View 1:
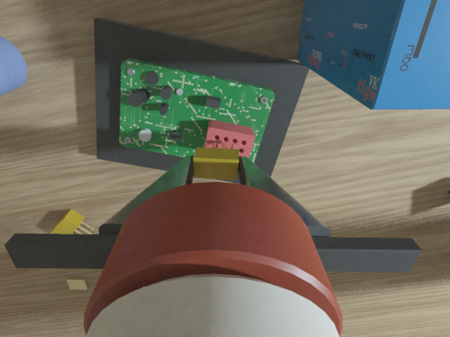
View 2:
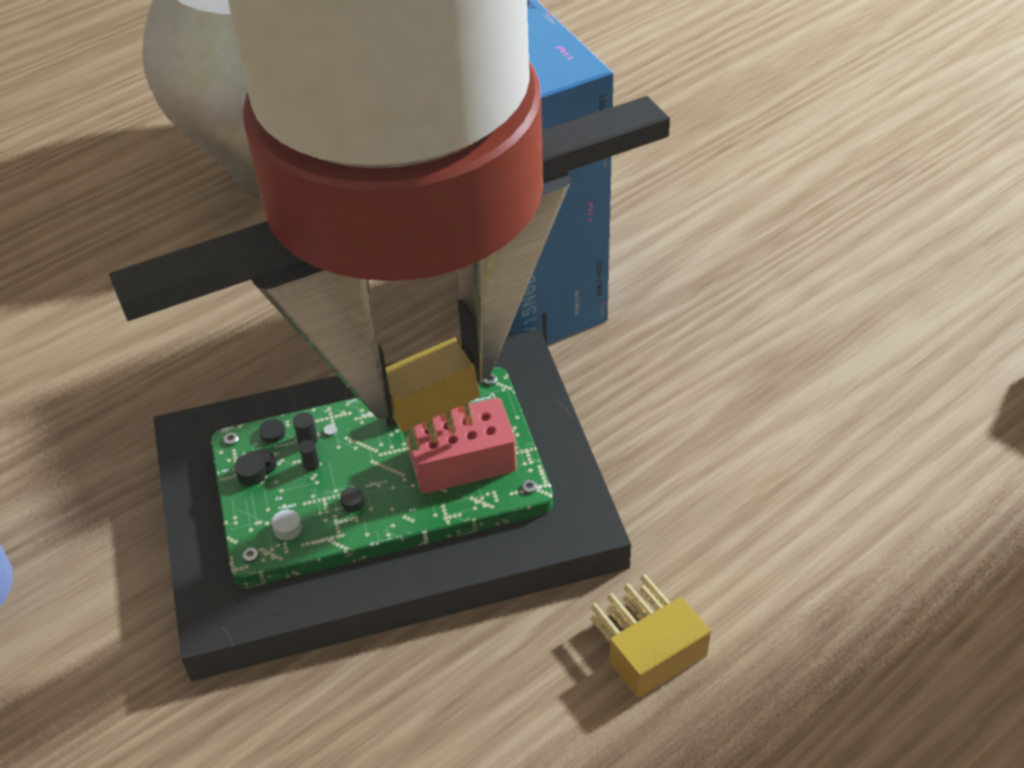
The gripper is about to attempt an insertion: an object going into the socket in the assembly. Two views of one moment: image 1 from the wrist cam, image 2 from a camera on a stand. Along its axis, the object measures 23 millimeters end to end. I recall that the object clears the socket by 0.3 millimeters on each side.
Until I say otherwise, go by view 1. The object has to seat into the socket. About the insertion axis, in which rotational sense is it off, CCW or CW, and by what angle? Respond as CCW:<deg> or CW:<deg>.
CCW:11

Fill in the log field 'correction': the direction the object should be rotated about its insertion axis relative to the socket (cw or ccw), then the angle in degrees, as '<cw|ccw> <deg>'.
cw 11

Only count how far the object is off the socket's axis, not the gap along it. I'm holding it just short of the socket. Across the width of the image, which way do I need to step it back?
To the right.

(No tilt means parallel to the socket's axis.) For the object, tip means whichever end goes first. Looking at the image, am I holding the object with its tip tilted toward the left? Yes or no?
No
